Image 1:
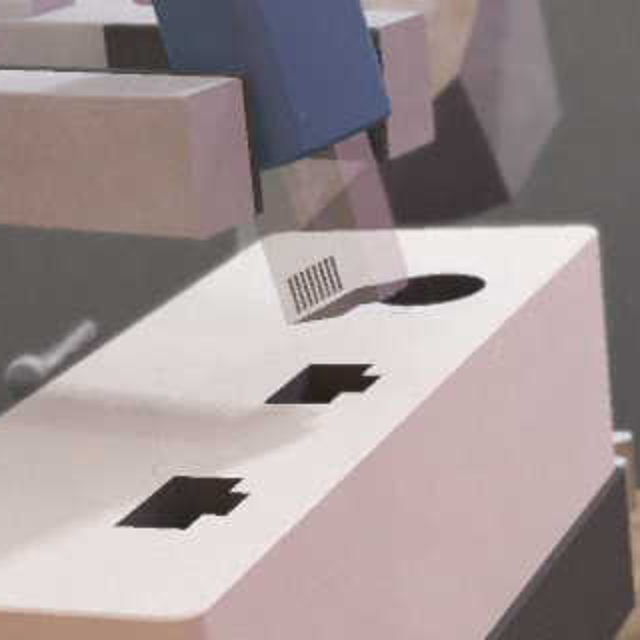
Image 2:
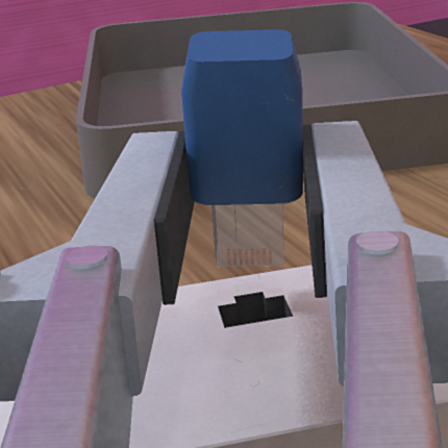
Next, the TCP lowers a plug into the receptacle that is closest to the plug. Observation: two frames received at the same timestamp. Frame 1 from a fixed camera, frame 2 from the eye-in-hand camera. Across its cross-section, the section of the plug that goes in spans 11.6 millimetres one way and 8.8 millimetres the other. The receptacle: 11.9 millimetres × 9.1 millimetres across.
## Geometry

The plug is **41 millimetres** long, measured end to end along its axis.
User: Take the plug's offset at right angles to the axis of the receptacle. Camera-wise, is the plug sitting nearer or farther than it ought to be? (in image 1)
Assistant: nearer
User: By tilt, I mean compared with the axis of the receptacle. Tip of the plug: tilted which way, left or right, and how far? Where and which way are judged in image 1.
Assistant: 10° to the right
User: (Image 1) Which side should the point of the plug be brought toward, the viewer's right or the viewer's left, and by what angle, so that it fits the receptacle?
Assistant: The viewer's left, 10°
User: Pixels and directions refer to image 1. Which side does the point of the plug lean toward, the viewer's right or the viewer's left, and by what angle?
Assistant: The viewer's right, 10°
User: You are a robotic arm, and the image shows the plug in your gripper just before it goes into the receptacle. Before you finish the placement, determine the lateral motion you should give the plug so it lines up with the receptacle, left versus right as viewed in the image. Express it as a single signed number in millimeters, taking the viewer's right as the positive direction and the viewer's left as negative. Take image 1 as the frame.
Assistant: -3.8 mm
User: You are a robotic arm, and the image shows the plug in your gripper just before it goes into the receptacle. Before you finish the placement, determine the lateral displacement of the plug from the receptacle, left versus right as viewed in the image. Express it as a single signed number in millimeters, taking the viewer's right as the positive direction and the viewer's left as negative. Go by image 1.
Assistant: +3.8 mm
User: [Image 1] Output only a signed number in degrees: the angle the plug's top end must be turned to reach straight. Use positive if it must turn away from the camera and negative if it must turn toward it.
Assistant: -6
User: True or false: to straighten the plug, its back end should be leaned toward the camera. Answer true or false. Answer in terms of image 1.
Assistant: true
